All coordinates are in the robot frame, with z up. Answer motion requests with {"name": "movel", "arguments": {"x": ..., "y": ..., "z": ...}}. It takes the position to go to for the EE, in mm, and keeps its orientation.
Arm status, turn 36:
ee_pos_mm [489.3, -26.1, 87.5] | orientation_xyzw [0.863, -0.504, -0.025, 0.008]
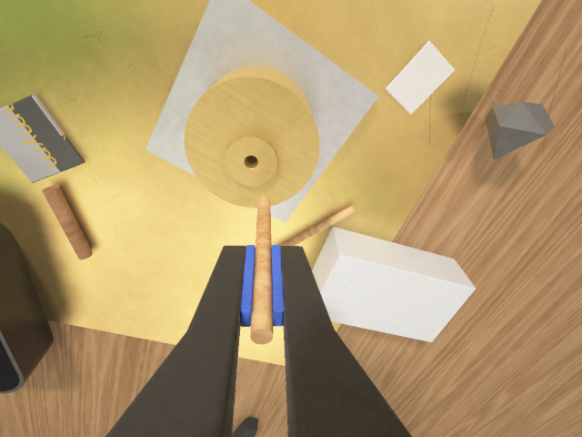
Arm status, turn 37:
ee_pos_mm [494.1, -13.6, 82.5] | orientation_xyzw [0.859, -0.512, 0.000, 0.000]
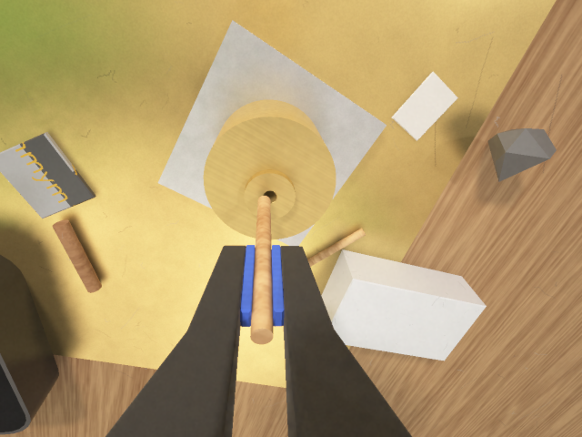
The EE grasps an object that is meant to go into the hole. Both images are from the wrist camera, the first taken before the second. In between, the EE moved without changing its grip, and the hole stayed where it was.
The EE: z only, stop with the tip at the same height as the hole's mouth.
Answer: {"name": "movel", "arguments": {"x": 494.1, "y": -13.6, "z": 80.2}}

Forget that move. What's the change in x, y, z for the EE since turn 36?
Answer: [4.8, 12.5, -5.0]
